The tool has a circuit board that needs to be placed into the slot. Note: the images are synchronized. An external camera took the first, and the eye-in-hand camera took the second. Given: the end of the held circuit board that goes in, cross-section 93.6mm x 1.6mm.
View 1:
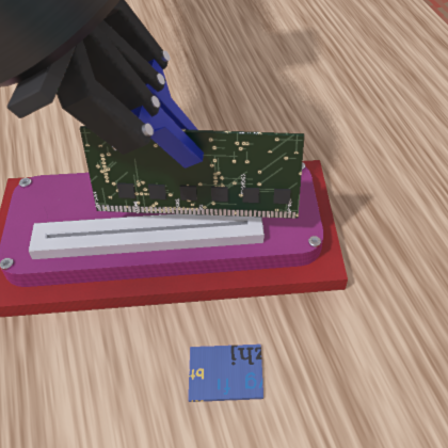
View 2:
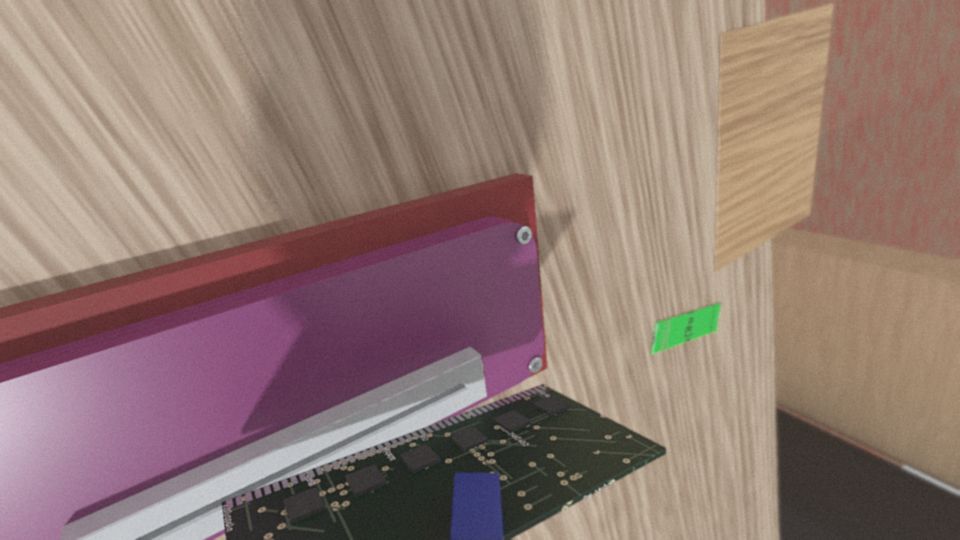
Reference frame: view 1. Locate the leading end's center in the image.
[197, 213]
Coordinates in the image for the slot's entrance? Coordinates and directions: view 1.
[148, 228]
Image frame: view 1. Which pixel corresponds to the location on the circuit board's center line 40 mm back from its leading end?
[192, 145]
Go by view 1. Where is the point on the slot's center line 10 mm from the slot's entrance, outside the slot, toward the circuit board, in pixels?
[146, 215]
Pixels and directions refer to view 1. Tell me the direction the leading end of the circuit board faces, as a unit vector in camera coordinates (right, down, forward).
[-0.02, 0.79, 0.62]
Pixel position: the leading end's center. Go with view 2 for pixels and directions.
[410, 434]
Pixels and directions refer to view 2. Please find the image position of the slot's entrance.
[318, 456]
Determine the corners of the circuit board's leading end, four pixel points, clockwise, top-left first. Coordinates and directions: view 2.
[232, 497], [536, 385], [537, 390], [233, 503]
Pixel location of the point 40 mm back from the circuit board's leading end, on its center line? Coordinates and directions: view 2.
[487, 516]
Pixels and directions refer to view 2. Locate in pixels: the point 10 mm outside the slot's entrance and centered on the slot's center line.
[328, 479]
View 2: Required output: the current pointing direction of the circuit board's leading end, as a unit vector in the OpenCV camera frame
[-0.52, -0.13, 0.85]
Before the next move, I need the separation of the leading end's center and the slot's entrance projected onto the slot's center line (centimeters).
0.9 cm
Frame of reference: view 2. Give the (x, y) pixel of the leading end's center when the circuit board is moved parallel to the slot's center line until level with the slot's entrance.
[397, 418]
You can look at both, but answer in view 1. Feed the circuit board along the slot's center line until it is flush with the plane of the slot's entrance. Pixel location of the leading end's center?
[198, 225]
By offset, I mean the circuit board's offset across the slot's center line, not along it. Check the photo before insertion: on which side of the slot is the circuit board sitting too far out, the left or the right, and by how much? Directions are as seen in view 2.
The right, 23 mm
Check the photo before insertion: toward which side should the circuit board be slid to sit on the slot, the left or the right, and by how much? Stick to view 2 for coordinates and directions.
The left, 23 mm
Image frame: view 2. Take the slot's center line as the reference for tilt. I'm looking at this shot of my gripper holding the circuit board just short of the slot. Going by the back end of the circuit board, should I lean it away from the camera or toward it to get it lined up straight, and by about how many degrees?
Away from the camera, 8°
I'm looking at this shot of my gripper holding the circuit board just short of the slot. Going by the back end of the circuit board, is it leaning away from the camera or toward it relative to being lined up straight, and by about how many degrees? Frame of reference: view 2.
Toward the camera, 8°
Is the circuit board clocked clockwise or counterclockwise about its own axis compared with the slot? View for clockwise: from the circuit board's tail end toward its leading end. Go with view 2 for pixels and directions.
clockwise
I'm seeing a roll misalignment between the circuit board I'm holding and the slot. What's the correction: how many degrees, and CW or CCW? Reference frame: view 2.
8° CCW
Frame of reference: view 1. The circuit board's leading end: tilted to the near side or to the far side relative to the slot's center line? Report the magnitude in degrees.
near side, 8°
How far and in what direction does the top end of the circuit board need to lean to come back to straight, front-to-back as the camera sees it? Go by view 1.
8° toward the camera
